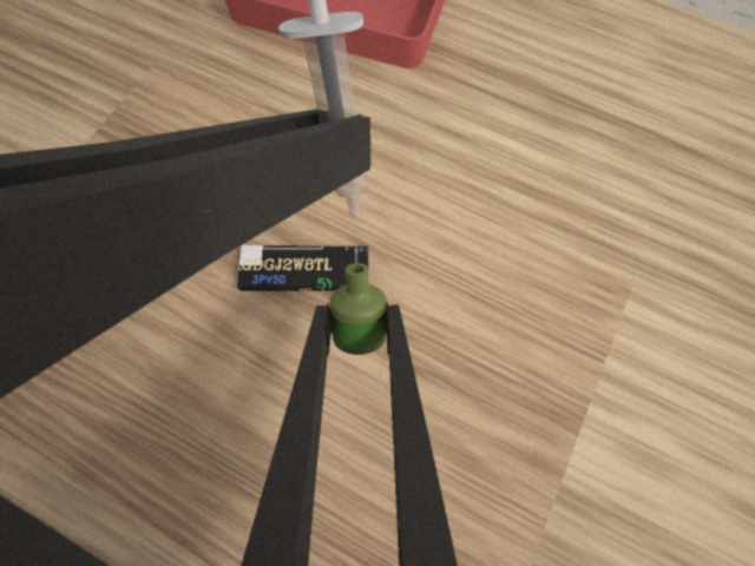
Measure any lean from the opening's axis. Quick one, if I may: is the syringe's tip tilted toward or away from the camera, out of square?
Away
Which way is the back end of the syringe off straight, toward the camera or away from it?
Toward the camera, by 14°.
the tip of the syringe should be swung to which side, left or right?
left
